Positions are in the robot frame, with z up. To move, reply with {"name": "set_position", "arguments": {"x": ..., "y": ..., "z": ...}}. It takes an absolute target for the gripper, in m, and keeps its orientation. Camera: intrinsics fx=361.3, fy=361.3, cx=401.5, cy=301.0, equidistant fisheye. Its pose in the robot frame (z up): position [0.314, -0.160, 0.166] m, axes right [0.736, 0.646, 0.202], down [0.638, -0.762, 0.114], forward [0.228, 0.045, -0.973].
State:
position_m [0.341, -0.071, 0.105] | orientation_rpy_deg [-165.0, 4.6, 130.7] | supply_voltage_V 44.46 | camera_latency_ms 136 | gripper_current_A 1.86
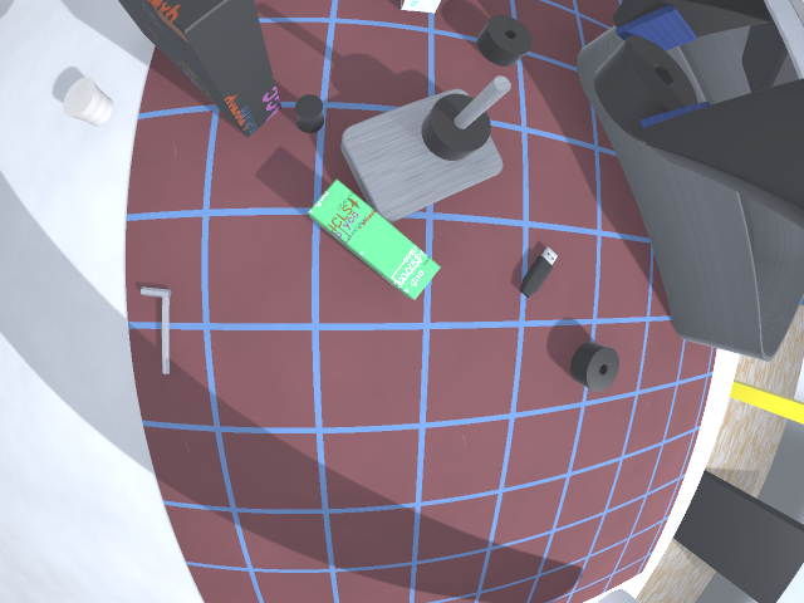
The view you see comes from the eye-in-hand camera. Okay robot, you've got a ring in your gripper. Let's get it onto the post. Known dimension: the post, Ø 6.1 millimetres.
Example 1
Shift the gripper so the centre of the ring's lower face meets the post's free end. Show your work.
Now at [0.341, -0.071, 0.105]
Move by [-0.028, -0.010, -0.029]
x: 0.341 - 0.028 = 0.313
y: -0.071 - 0.010 = -0.081
z: 0.105 - 0.029 = 0.076
Answer: {"name": "set_position", "arguments": {"x": 0.313, "y": -0.081, "z": 0.076}}
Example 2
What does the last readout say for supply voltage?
44.46 V
